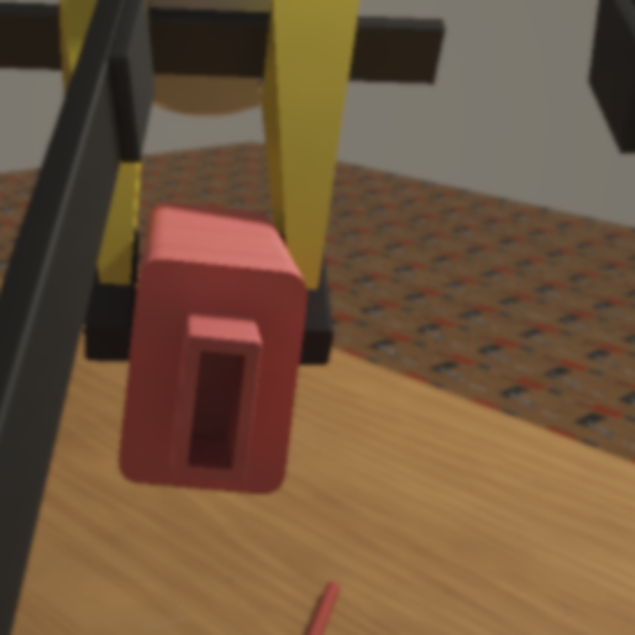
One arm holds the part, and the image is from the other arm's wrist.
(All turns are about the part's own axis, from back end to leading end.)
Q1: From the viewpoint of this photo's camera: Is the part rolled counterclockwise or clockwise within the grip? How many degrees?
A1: clockwise, 5°

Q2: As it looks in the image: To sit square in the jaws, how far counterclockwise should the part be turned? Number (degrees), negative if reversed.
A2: 5
